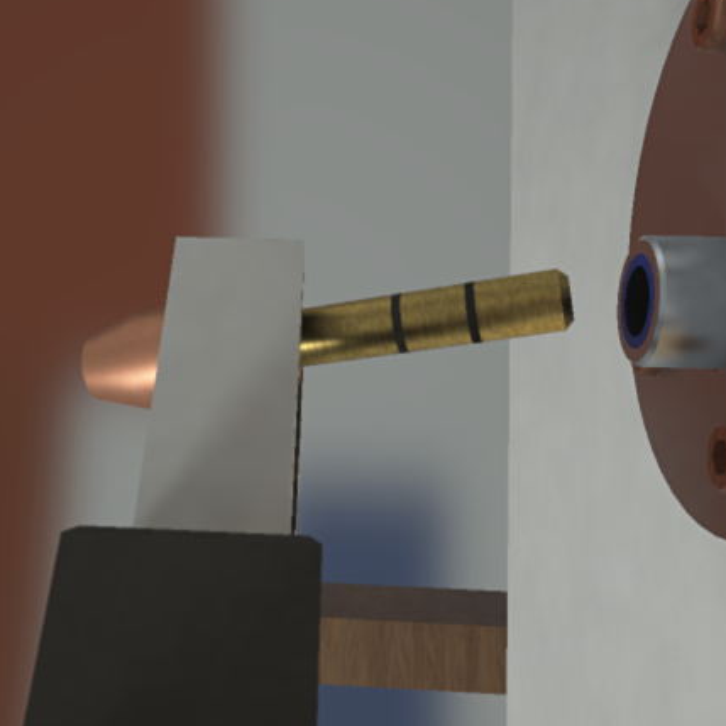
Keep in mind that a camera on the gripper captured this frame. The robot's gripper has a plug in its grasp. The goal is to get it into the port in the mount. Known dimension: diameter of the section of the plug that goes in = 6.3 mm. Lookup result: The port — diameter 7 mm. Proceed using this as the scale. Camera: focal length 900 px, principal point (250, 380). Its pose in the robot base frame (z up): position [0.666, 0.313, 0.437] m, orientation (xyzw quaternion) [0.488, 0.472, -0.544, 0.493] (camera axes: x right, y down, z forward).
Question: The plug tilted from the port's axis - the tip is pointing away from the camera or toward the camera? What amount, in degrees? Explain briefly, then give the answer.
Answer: If it were straight, the plug would be seen about 75° from end-on
It's seen about 89° from end-on
Its rear end leans 89 - 75 = 14° away from the camera, so its tip points toward the camera
Answer: 14 degrees toward
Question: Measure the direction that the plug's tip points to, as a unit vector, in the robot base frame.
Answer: [-0.14, 0.27, -0.95]
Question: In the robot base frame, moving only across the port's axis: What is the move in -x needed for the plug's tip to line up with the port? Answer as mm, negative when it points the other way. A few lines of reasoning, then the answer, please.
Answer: Move down in the image ≈ 0.1 mm, along [0.99, -0.16, 0.00]
Move away from the camera ≈ -1.3 mm, along [-0.16, -0.99, 0.00]
x: 0.1 × 0.99 + -1.3 × -0.16 = 0.3 mm
Answer: -0.3
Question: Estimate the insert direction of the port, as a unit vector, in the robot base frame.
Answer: [0.00, 0.00, -1.00]
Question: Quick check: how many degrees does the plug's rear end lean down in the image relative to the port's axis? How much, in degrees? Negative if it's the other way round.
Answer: 10
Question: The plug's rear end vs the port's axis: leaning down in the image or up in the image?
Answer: Down
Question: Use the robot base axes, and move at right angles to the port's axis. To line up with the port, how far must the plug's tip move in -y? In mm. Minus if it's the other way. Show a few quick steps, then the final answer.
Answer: Move down in the image ≈ 0.1 mm, along [0.99, -0.16, 0.00]
Move away from the camera ≈ -1.3 mm, along [-0.16, -0.99, 0.00]
y: 0.1 × -0.16 + -1.3 × -0.99 = 1.3 mm
Answer: -1.3
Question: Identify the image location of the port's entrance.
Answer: (637, 301)
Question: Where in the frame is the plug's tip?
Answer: (571, 298)
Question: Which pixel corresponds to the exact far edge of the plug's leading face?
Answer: (570, 297)
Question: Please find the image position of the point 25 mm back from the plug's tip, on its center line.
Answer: (329, 333)
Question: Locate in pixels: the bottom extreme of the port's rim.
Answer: (634, 337)
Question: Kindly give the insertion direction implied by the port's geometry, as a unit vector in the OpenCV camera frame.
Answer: [1.00, 0.03, -0.08]
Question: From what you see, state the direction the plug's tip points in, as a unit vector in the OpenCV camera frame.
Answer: [0.94, -0.12, -0.33]
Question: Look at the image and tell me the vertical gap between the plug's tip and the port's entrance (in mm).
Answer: 5.9
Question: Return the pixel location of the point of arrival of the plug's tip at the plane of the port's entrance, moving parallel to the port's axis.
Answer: (632, 299)
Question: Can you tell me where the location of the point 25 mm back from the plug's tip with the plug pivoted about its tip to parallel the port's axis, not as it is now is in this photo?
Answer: (319, 292)
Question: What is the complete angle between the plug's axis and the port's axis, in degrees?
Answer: 17
